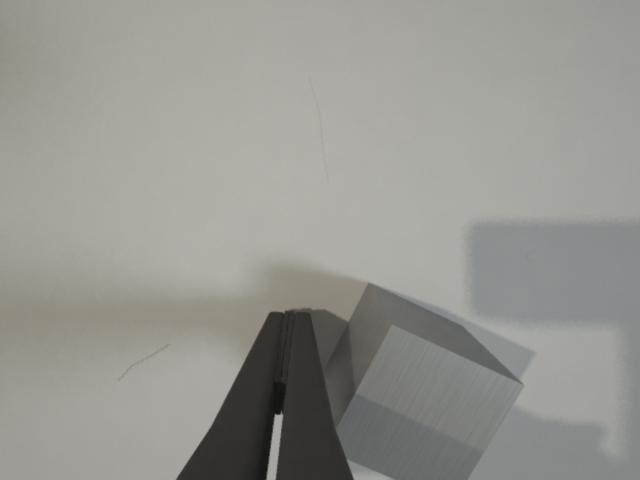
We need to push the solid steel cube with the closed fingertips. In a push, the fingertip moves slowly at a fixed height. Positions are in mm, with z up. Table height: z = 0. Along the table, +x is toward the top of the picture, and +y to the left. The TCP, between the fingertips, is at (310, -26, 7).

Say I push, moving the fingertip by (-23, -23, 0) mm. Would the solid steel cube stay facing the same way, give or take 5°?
No

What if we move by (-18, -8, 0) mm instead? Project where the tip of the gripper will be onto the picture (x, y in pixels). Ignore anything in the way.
(312, 370)

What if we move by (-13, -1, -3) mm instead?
(294, 353)
